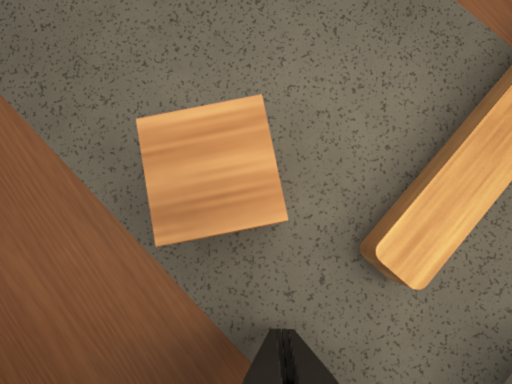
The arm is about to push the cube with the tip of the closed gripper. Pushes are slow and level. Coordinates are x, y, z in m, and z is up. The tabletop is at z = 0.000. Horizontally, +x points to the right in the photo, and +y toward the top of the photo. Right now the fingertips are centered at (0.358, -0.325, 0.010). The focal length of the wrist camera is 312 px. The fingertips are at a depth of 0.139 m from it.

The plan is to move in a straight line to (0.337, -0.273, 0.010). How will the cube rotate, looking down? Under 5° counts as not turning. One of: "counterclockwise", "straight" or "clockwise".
straight
